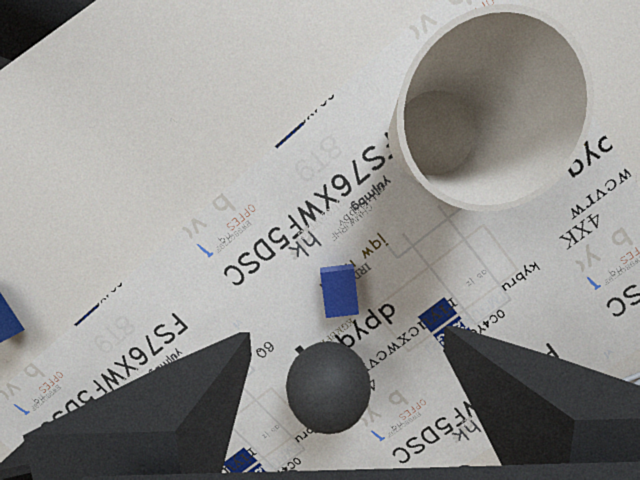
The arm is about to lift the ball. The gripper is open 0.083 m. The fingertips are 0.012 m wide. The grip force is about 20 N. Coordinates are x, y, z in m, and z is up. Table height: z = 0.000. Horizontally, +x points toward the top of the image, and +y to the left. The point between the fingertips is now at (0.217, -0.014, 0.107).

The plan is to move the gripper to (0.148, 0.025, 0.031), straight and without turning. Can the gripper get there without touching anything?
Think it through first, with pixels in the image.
Path of the gripper's tip: (347, 341) to (280, 379)
Height above the table: 0.107 m to 0.031 m
After 0.088 m, a finger hits the ball at (355, 378).
Answer: No

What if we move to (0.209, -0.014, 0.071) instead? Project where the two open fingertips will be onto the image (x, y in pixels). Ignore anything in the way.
(264, 325) and (418, 320)

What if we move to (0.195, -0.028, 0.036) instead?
(295, 320) and (423, 317)
